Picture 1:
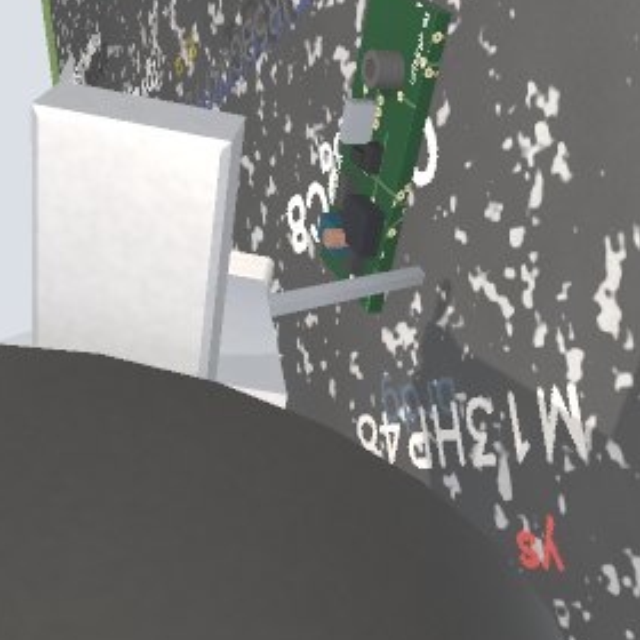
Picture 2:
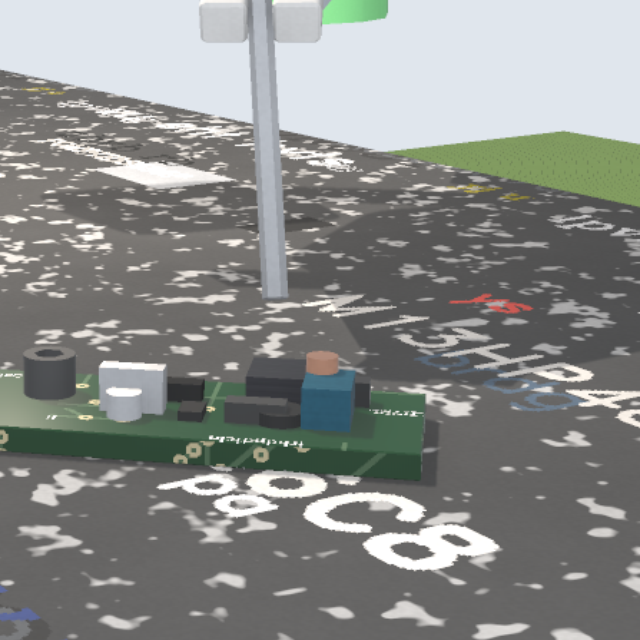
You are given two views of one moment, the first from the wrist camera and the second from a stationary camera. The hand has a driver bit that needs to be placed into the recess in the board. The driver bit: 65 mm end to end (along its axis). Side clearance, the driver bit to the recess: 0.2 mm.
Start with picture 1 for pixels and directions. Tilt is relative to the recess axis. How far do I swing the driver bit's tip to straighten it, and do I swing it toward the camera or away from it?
19.9°, toward the camera

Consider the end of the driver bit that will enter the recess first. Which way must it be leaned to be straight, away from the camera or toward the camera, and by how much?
Toward the camera, 19.9°

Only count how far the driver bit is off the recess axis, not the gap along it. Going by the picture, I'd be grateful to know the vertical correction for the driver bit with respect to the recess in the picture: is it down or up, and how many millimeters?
Up, 38.4 mm

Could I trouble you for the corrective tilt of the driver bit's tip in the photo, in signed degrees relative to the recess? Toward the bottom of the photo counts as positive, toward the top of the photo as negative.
+2.2°

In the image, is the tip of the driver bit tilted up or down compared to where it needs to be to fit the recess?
up

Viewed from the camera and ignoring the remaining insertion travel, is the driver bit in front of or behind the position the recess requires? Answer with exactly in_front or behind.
in_front
